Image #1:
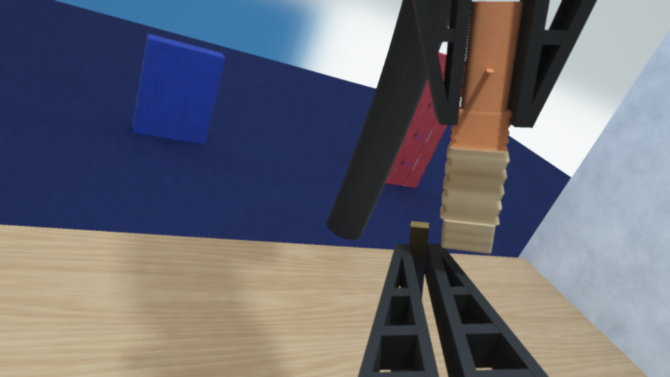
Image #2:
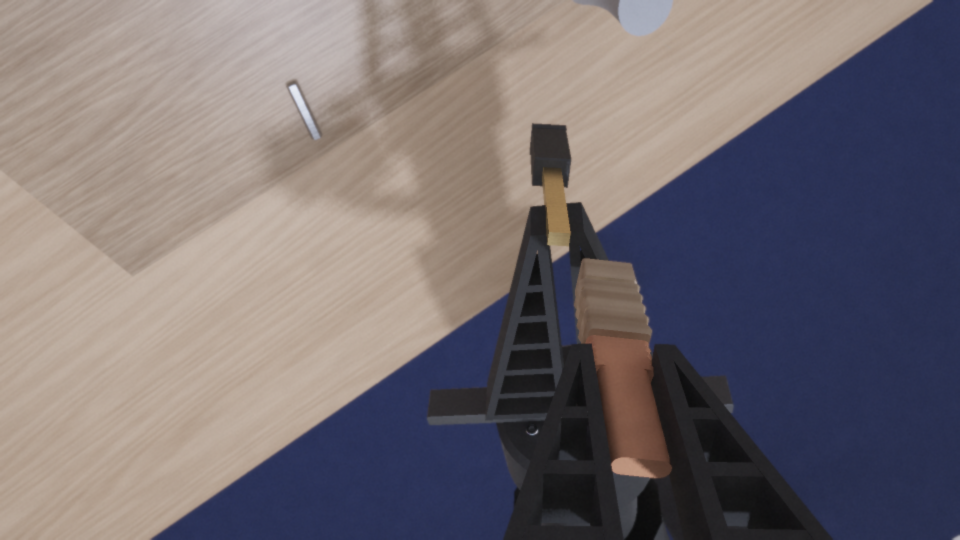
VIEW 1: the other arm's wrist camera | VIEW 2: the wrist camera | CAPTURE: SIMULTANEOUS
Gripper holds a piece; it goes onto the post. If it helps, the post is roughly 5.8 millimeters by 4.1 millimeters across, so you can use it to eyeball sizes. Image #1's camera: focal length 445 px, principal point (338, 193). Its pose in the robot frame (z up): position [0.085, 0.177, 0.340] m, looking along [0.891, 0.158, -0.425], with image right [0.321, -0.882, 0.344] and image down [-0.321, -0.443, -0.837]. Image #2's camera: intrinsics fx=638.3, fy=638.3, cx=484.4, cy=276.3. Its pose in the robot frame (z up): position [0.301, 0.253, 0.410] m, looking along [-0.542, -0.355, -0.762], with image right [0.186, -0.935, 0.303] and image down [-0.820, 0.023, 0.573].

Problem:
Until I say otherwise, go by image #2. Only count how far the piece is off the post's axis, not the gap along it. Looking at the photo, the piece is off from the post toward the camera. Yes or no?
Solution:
No

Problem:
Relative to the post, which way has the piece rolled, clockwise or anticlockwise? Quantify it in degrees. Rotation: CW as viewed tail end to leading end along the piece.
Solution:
clockwise, 4°

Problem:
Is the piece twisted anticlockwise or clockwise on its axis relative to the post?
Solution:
clockwise

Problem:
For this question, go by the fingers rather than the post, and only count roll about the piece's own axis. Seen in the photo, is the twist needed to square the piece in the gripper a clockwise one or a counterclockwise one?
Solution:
It's a counterclockwise twist.

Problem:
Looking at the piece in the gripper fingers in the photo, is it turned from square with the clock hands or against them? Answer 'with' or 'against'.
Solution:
with

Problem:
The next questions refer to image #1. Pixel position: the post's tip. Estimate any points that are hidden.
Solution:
(419, 224)

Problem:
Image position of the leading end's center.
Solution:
(465, 241)

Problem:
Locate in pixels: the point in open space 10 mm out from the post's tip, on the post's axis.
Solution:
(422, 196)

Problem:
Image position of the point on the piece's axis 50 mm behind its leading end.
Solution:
(488, 67)

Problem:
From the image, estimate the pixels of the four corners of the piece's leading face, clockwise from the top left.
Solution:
(442, 230), (488, 235), (491, 254), (440, 248)

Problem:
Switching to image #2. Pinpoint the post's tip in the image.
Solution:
(558, 239)

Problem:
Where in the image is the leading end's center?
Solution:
(602, 278)

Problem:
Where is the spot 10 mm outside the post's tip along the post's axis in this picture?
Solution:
(561, 259)

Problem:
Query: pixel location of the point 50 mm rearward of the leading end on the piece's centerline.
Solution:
(629, 409)

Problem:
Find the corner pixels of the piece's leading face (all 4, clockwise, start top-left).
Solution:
(582, 257), (632, 262), (622, 298), (574, 293)

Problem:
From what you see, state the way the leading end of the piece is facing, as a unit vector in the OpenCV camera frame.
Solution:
[0.04, -0.56, 0.83]

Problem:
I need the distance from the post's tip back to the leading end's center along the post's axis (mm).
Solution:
0.9 mm

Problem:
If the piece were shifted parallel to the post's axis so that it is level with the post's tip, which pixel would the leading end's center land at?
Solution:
(602, 276)

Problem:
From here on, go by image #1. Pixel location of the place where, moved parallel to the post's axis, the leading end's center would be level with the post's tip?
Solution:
(465, 244)
